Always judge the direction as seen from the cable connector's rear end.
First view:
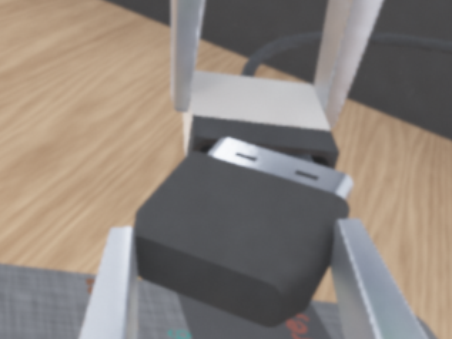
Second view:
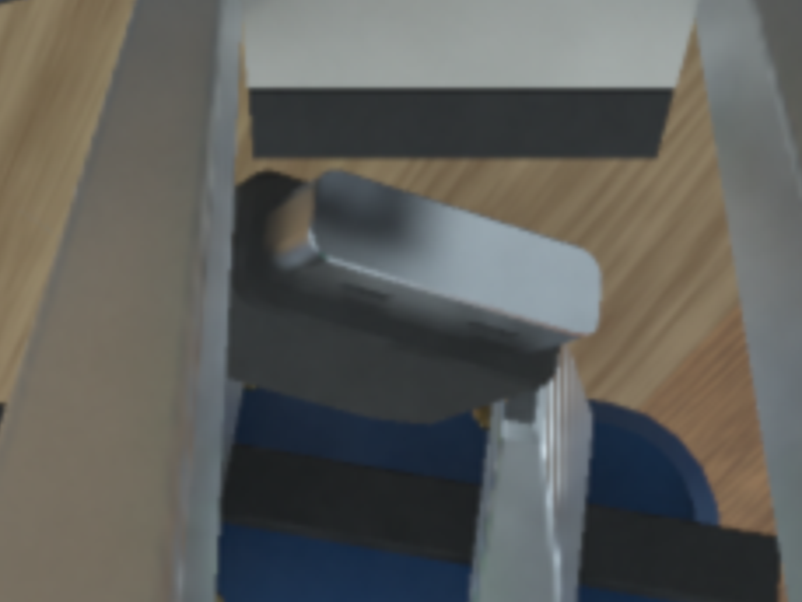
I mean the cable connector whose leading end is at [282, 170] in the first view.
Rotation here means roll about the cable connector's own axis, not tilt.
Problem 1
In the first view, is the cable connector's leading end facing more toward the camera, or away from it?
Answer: Away
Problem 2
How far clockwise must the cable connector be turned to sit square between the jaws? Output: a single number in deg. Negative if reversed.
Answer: -2.5
